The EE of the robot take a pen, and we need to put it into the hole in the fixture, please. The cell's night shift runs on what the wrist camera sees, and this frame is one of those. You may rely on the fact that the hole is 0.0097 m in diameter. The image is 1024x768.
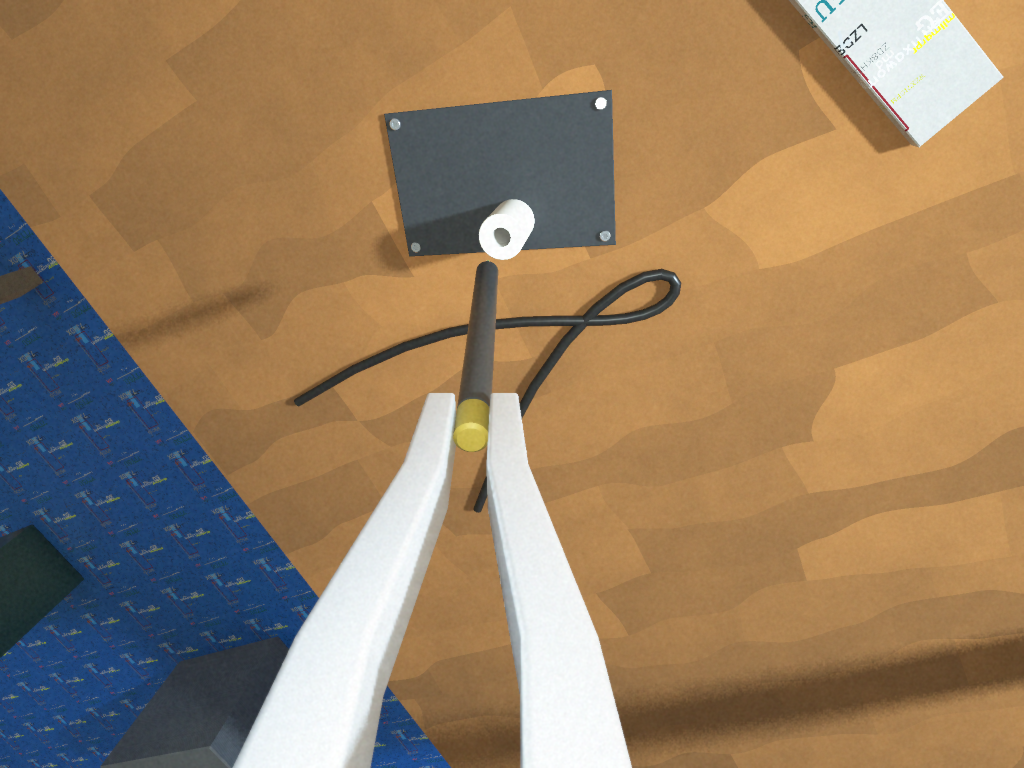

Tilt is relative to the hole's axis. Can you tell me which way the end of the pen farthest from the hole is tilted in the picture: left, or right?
Right
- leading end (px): (488, 260)
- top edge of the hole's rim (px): (501, 227)
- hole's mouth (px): (501, 237)
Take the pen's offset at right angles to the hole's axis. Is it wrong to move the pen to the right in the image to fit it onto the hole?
Yes
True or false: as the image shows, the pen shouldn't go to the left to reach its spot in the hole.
False
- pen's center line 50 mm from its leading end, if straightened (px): (460, 299)
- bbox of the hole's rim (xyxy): [491, 227, 510, 247]
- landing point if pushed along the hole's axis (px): (505, 237)
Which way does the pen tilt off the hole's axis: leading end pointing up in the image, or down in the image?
up
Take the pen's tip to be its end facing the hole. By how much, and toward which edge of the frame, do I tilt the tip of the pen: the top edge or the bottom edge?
4° toward the bottom edge
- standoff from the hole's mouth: 41.5 mm
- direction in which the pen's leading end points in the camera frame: [0.00, -0.52, 0.86]
